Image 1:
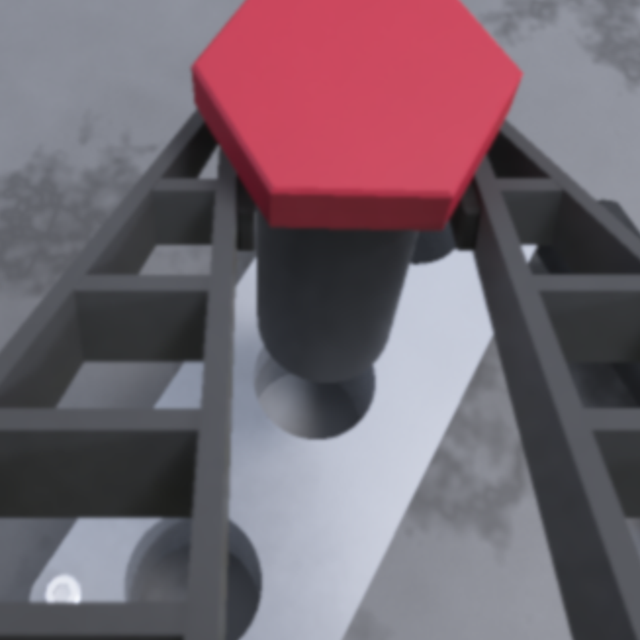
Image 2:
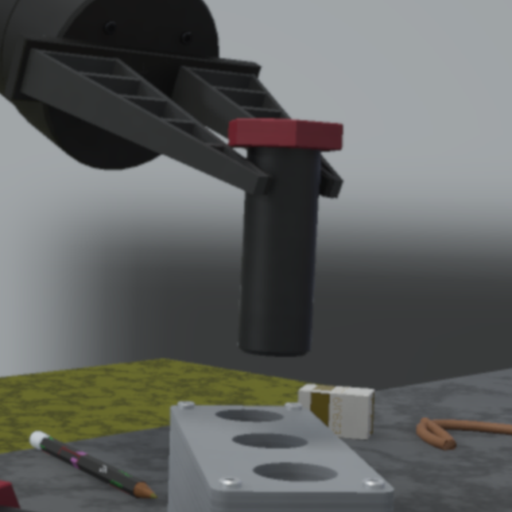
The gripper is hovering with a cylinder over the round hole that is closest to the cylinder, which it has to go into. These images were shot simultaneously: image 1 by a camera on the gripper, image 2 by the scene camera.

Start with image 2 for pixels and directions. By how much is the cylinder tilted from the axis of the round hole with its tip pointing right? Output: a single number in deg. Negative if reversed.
-1
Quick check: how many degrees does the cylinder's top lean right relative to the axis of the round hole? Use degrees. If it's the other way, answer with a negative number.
1
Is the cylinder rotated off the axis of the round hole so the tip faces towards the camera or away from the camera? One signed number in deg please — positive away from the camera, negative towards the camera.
-1
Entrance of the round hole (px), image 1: [314, 377]
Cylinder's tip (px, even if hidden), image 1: [323, 320]
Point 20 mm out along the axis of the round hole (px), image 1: [321, 339]
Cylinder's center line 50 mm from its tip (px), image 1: [343, 172]
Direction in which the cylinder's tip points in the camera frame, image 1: [0.00, 0.58, 0.81]
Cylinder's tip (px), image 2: [273, 352]
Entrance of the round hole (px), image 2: [269, 440]
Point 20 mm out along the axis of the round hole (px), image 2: [272, 379]
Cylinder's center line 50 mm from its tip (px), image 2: [281, 196]
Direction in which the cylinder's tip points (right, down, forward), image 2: [-0.04, 1.00, 0.07]
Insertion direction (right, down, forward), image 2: [-0.03, 1.00, 0.08]
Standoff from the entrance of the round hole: 29 mm
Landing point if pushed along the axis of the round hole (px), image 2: [270, 440]
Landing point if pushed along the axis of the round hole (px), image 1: [313, 376]
